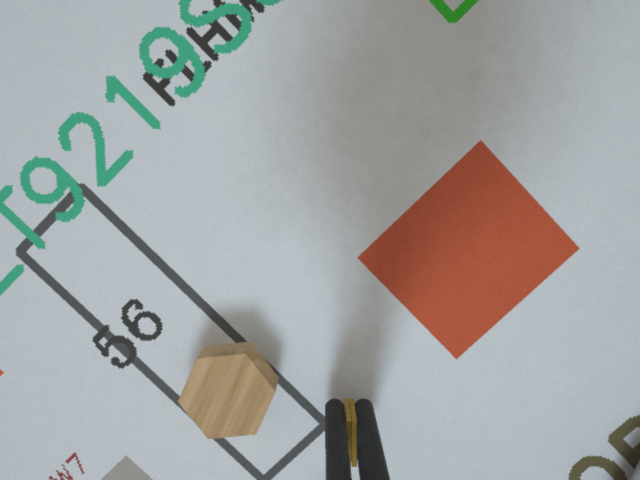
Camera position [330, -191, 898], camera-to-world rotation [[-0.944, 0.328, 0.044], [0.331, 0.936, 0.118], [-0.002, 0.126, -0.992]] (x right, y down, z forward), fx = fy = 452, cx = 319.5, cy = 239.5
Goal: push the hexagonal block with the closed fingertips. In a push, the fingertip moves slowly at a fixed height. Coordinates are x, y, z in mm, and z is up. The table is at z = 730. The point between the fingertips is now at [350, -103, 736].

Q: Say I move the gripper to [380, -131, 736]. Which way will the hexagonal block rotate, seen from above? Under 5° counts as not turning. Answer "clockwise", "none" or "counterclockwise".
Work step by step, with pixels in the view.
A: The push goes from [348, 419] to [249, 378].
In the view, it goes mostly left.
The center of mass is at [230, 389].
The push's line passes above the center of mass.
Pushing left, above the center of mass, turns it counterclockwise.
Answer: counterclockwise
